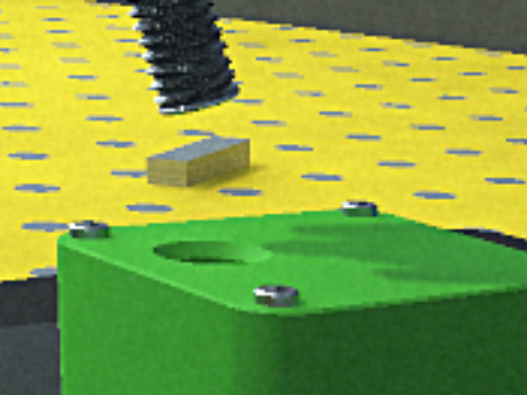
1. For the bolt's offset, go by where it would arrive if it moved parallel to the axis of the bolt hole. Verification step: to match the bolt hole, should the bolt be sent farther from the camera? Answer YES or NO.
NO
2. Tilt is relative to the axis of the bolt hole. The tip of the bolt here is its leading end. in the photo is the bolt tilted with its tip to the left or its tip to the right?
right
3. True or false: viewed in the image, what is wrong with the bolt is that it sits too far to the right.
False
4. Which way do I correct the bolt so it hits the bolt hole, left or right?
right
